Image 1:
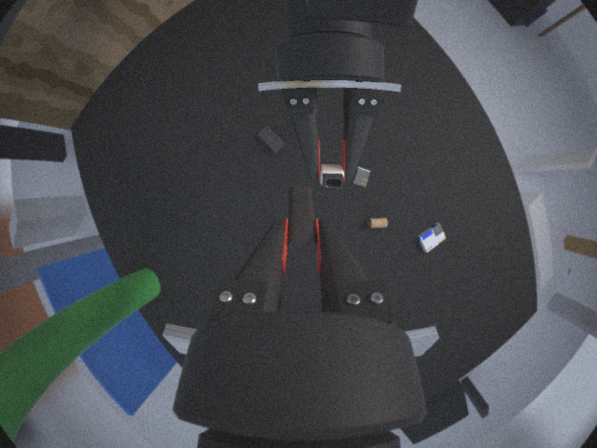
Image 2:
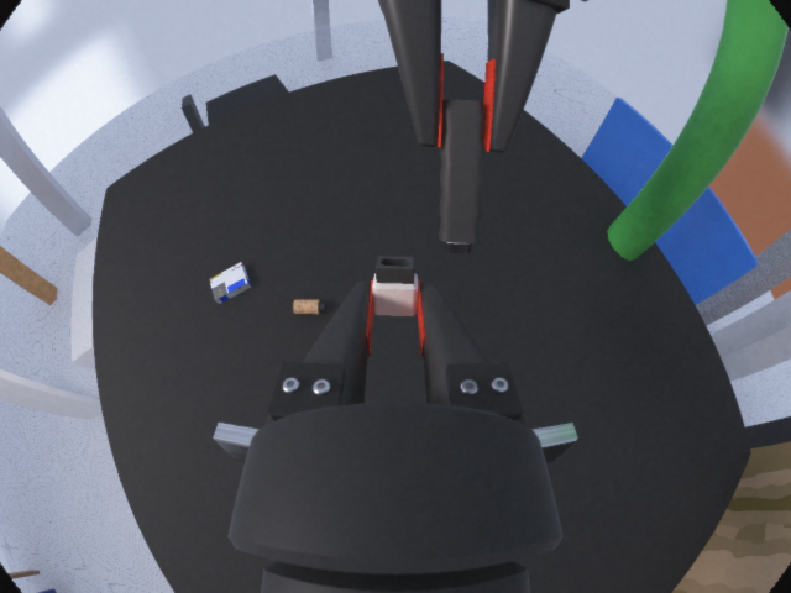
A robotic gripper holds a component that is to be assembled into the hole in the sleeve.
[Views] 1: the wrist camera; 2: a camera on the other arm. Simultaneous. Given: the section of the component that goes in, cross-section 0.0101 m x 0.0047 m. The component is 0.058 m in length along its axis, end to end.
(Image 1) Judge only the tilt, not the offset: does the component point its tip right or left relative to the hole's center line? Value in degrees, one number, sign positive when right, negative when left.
-1
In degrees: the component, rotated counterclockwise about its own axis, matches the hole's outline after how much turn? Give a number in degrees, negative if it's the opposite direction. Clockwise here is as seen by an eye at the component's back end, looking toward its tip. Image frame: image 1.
4
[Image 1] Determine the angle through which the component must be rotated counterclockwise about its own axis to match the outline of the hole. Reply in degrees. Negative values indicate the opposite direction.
4
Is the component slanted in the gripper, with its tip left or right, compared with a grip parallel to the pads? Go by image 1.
left
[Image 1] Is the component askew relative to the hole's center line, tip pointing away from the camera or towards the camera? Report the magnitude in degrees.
towards, 5°
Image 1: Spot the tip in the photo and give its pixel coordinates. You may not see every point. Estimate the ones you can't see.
[299, 189]
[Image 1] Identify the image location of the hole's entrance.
[333, 183]
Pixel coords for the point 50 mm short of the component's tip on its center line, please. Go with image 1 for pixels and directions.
[302, 238]
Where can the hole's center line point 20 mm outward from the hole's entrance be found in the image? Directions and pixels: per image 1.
[337, 196]
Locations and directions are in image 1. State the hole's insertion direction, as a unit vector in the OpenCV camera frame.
[0.02, -0.59, 0.80]
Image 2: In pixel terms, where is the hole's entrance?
[395, 261]
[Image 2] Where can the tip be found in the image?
[458, 251]
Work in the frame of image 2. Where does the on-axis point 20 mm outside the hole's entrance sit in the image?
[395, 213]
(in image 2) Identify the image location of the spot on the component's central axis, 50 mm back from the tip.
[462, 122]
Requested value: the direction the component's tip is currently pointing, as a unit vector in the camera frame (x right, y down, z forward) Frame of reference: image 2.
[0.03, 0.85, 0.52]
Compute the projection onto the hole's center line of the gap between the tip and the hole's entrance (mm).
4 mm
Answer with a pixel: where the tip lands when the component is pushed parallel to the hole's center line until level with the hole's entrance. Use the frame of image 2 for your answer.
[457, 259]
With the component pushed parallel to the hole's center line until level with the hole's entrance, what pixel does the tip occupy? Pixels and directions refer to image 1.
[299, 186]
